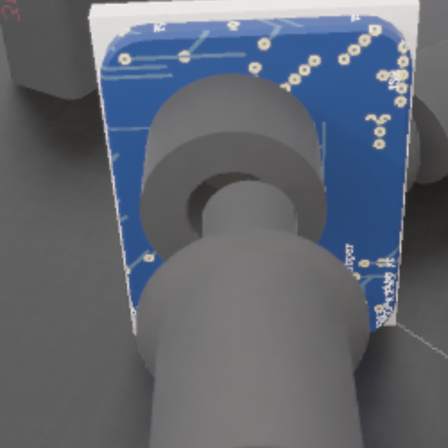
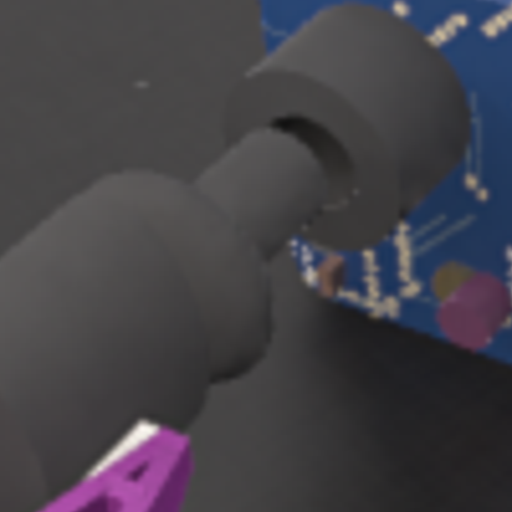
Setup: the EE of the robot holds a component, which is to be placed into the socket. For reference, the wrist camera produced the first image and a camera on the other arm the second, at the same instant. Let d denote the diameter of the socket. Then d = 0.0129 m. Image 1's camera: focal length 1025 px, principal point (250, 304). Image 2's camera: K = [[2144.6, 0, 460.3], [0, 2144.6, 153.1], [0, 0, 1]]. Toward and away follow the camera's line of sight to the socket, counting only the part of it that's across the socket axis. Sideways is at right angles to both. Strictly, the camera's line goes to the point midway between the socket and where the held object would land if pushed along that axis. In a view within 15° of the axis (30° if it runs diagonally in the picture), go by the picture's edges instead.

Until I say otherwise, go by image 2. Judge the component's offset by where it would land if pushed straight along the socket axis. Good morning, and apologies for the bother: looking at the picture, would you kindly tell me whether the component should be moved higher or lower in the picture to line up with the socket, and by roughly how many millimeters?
Lower, by 1.1 mm

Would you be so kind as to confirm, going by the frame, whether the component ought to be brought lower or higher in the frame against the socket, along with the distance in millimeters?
Lower, 1.1 mm

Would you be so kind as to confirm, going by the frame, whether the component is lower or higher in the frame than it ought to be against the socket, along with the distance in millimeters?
Higher, 1.1 mm

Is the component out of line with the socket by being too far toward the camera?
Yes
